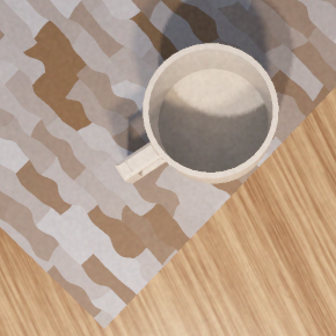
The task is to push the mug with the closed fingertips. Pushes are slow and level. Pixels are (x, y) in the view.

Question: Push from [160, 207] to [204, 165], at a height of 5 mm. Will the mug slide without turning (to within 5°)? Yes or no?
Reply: No
